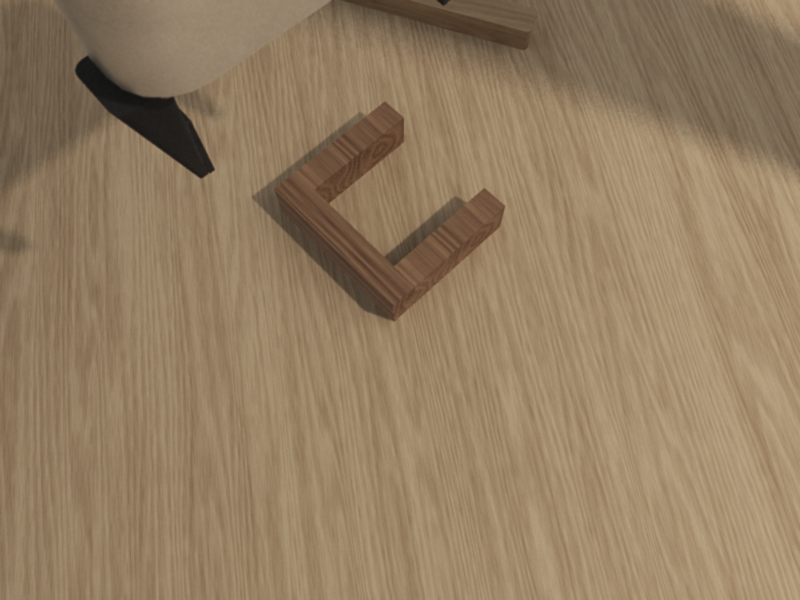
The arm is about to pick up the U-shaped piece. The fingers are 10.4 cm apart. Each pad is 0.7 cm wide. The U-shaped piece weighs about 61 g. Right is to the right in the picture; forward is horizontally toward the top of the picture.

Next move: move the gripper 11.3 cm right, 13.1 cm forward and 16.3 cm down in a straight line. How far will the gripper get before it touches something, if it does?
All the way
